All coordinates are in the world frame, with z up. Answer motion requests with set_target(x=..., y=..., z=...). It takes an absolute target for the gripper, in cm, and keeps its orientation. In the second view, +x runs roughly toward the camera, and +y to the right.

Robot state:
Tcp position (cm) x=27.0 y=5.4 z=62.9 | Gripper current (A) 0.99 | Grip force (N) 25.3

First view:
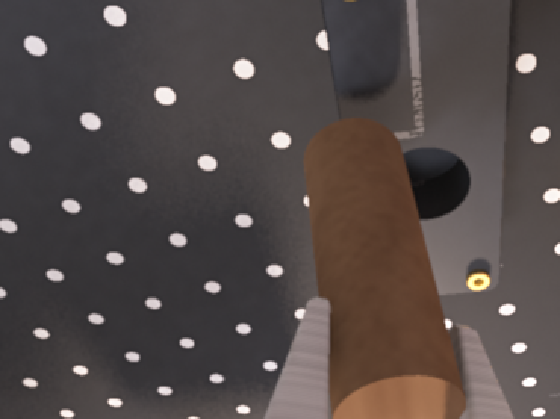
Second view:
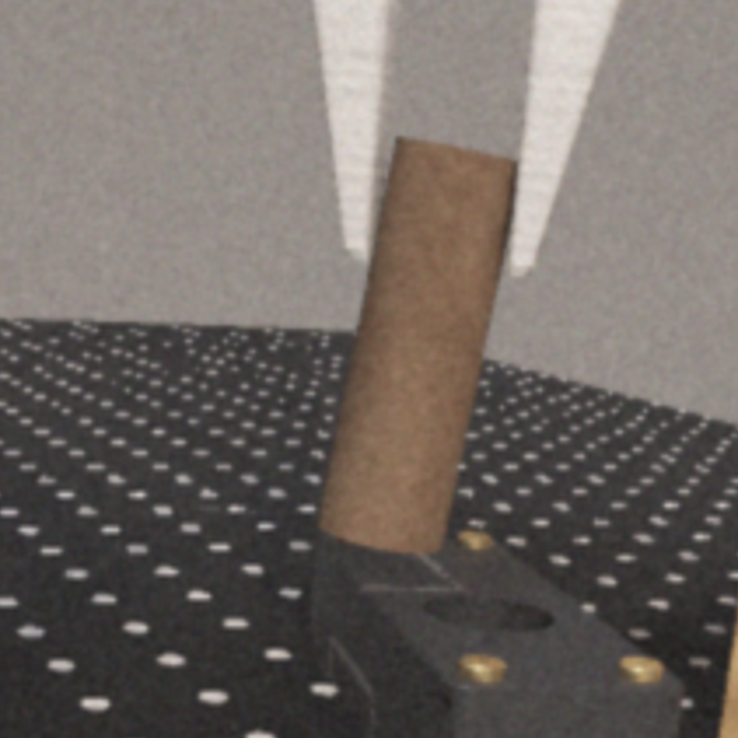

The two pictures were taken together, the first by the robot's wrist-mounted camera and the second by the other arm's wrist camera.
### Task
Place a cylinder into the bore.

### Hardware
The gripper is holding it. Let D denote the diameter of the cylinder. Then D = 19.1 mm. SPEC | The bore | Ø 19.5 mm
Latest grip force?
25.3 N
